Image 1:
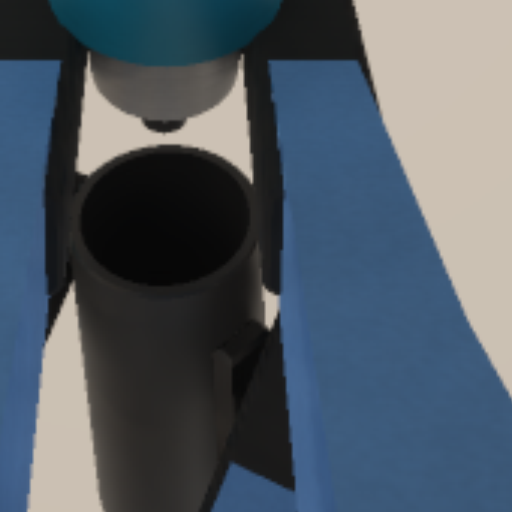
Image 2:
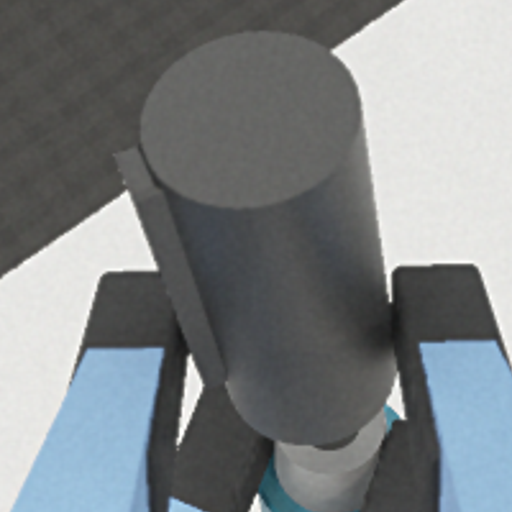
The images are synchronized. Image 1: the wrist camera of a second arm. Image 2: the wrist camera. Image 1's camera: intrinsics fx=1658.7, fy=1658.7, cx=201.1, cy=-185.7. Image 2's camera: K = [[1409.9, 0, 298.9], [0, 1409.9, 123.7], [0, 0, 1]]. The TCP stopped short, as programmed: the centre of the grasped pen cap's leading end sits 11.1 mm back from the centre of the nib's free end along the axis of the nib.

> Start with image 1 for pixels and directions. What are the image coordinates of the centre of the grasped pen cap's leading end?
(164, 216)

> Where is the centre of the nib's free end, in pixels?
(164, 114)

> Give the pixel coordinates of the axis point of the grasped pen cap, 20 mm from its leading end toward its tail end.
(173, 347)

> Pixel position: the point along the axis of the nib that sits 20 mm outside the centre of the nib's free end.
(162, 252)

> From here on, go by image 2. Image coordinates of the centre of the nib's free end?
(327, 396)

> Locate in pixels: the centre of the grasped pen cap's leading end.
(311, 366)

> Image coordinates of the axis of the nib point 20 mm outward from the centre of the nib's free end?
(318, 304)

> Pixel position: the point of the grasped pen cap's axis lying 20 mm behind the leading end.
(287, 266)

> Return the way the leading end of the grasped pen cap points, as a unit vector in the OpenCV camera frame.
[0.12, 0.61, 0.78]

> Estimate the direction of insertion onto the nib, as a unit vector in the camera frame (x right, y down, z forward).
[0.06, 0.62, 0.78]

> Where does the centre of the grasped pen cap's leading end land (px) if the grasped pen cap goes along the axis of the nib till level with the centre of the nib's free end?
(317, 414)

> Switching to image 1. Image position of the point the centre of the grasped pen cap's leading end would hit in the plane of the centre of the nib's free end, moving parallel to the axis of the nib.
(165, 136)

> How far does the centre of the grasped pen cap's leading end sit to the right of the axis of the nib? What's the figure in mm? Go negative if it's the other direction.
+0.2

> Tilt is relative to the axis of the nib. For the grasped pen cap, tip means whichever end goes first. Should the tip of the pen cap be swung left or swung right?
It should be swung right.

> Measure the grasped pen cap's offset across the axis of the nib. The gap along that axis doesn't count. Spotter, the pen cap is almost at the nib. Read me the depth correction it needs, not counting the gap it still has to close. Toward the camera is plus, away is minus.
-2.5 mm

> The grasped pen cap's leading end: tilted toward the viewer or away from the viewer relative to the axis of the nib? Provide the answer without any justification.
away

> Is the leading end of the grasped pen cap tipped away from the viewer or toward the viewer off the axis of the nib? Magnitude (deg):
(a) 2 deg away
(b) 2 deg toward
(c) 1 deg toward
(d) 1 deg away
a

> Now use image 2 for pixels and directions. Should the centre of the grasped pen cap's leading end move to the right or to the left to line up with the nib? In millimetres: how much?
1.4 mm right

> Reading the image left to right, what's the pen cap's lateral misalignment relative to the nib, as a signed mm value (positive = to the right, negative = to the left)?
-1.4 mm
